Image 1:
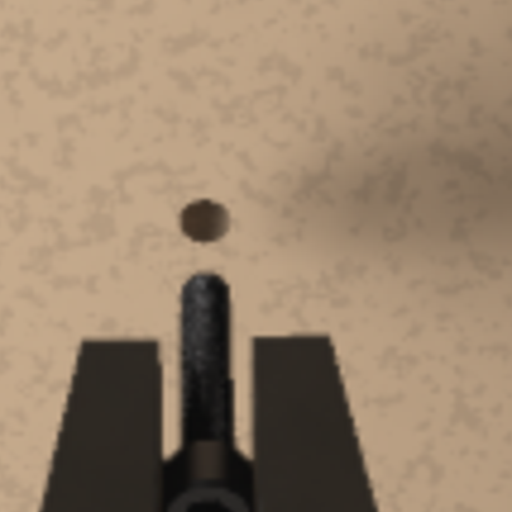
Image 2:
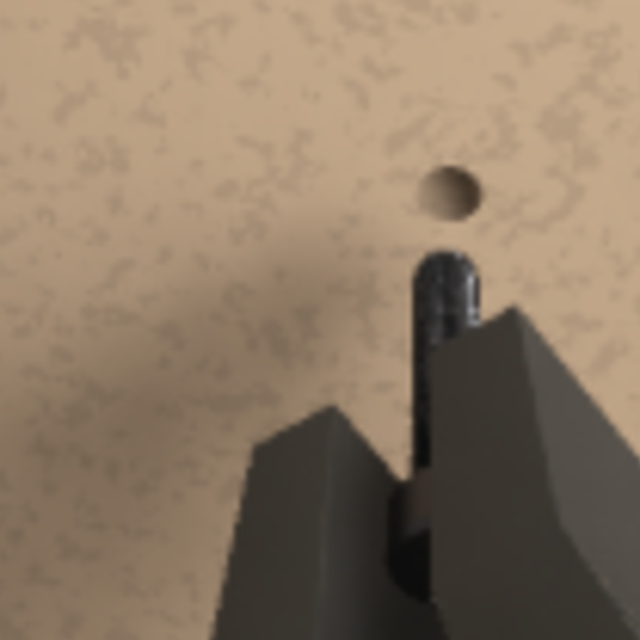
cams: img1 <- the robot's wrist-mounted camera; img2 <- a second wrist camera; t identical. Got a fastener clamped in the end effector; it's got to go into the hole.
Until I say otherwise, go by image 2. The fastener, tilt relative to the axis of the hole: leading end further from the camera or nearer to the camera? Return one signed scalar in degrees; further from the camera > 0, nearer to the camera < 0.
0
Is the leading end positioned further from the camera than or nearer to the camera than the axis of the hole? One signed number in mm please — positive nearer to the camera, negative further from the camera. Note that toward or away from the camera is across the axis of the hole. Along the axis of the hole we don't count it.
0.5
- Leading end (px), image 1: [205, 291]
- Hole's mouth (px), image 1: [205, 221]
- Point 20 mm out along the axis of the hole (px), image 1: [203, 347]
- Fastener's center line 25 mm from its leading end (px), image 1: [207, 481]
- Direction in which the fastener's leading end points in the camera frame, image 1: [-0.03, -0.39, 0.92]
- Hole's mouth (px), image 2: [448, 194]
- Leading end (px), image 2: [445, 273]
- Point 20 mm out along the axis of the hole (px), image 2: [455, 361]
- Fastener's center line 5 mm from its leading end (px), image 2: [446, 316]
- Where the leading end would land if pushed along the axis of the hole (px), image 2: [443, 189]
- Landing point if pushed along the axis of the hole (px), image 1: [206, 226]
